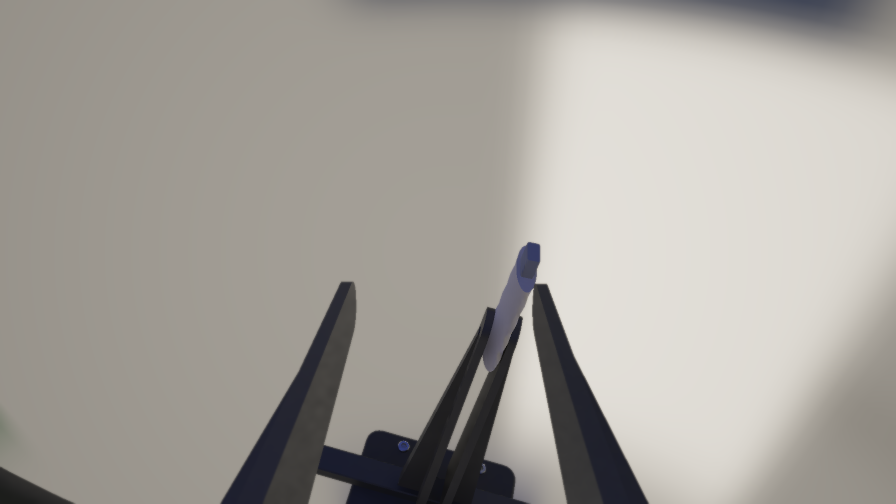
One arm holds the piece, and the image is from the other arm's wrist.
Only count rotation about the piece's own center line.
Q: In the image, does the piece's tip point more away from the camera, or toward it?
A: toward
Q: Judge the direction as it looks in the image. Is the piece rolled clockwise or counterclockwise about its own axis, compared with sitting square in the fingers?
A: counterclockwise
